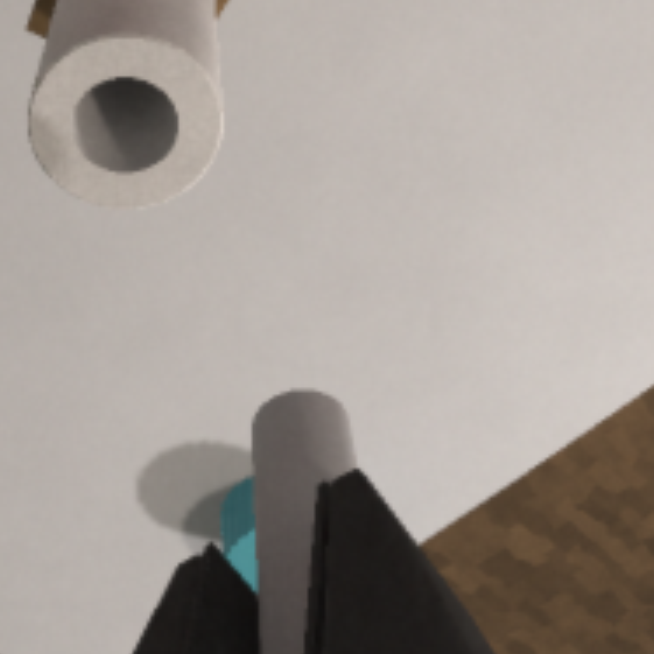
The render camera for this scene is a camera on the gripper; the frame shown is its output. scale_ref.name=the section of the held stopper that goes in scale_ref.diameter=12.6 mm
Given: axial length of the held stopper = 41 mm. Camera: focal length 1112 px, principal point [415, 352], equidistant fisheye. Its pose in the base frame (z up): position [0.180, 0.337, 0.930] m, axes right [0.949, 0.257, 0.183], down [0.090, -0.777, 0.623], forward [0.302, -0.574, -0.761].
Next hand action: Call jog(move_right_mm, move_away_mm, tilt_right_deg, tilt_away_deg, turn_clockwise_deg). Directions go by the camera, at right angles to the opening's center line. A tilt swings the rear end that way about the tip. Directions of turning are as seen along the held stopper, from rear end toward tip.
jog(-18.7, -31.1, 2, 0, 0)

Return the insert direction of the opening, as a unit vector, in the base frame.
[0.00, 0.00, -1.00]

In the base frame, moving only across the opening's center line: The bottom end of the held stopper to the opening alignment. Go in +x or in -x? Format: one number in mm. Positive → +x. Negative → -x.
-24.7

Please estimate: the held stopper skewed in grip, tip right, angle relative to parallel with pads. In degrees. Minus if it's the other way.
+1.7

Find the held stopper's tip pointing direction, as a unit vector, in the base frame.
[0.04, 0.01, -1.00]

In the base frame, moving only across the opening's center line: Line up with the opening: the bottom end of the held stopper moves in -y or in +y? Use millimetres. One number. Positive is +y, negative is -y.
+26.5

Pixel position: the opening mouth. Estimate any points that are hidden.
[125, 126]

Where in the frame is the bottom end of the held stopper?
[300, 427]

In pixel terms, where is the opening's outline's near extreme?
[120, 77]

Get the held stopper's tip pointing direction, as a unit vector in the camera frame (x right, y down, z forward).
[-0.15, -0.62, 0.77]

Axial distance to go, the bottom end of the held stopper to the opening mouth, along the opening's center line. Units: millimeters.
20.7 mm

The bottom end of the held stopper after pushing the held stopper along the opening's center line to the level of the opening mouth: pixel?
[284, 323]
